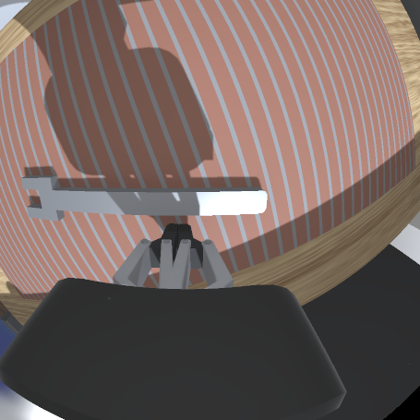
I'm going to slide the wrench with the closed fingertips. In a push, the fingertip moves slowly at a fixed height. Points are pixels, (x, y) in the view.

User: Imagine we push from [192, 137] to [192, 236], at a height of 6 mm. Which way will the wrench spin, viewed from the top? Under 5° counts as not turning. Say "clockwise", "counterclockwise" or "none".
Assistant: clockwise
